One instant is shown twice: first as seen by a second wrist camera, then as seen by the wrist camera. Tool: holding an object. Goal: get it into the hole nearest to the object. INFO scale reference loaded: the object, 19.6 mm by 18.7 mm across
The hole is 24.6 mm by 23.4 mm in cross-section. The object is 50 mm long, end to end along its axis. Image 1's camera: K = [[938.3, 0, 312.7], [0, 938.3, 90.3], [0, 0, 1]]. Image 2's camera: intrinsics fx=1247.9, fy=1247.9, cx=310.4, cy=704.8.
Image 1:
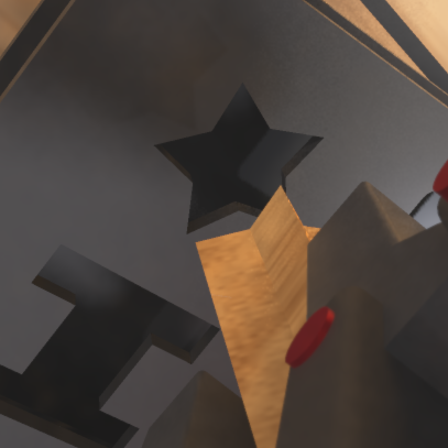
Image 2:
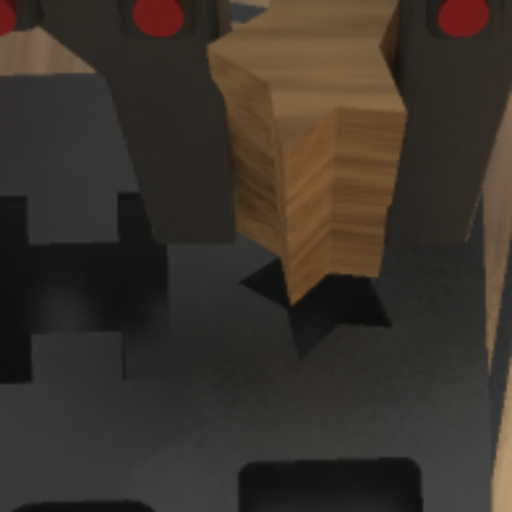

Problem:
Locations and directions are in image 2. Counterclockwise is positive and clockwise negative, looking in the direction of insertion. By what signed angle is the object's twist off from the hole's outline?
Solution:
-2°
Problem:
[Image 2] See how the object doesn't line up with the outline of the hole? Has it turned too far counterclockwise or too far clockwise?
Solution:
clockwise
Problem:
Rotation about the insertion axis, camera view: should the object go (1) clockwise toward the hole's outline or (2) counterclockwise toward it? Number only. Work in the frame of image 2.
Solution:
2
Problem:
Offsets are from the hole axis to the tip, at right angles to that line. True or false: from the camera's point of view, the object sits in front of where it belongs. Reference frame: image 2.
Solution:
True
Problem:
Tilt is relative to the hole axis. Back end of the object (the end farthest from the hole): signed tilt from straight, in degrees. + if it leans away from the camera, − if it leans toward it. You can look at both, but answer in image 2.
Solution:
-2°
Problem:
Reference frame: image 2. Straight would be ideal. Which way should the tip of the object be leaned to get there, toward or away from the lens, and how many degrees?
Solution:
Toward the lens, 2°
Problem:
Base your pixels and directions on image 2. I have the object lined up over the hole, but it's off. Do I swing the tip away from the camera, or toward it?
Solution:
Toward the camera.
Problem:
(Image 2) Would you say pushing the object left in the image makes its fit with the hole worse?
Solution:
Yes
